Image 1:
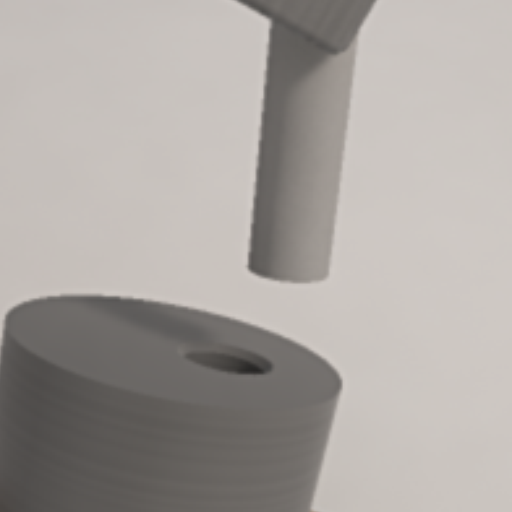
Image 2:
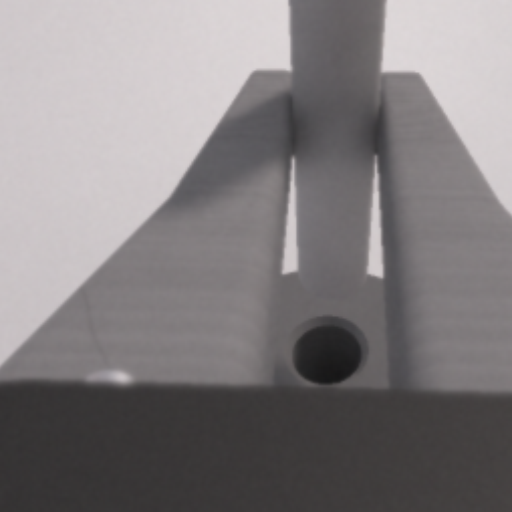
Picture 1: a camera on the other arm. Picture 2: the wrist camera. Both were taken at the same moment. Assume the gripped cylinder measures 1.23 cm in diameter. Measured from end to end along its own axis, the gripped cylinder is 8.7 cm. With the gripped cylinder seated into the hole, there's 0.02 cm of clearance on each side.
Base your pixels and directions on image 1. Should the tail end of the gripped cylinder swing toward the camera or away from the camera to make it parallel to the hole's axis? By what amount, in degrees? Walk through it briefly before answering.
If it were straight, the gripped cylinder would be seen about 79° from end-on
It's seen about 74° from end-on
Its tail end leans 79 - 74 = 5° toward the camera, so its tip points away from the camera
Final answer: Away, 5 deg
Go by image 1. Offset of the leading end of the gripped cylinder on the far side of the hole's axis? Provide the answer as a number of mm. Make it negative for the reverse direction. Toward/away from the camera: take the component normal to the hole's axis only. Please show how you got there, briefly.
Image 1: tip at (288, 270), hole at (225, 357)
Image 2: tip at (332, 269), hole at (326, 350)
Let g be the gap along the axis, d the offset away from image 1's camera, and s the offset to the right in image 1
s ≈ 6.5 mm
In image 1 it looks 14.8 mm out along the axis: 0.96 g + 0.27 d - 0.01 s = 14.8
In image 2 it looks 2.8 mm across the axis (right is positive): -0.98 d + 0.2 s = 2.8
Solving: g = 15.9 mm, d = -1.5 mm
Final answer: -1.5
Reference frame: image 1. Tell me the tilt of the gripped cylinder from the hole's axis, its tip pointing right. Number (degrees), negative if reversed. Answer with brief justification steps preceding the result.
Tip at (288, 270)
30 mm back along its center line: (310, 65)
If it were straight, that would be at (334, 68)
The difference has a component of 24.5 px left
At about 7.08 px/mm, that's 24.5 / 7.08 = 3.5 mm
Its tail end leans asin(3.5 / 30) = 7° that way, so its tip points right
Final answer: 7
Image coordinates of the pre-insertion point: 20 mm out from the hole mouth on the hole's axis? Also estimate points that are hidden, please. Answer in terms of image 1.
(252, 233)
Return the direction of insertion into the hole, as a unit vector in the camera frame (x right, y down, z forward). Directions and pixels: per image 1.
[-0.21, 0.93, 0.31]
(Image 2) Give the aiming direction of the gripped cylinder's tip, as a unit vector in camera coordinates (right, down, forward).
[0.03, 0.60, 0.80]
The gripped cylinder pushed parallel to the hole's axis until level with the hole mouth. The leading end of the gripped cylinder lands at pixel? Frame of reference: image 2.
(337, 321)
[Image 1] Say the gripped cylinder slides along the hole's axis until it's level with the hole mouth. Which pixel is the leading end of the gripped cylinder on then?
(265, 369)
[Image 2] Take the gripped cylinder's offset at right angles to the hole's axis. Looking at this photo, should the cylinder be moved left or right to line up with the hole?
It should be moved left.
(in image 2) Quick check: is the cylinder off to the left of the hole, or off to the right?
It's off to the right.
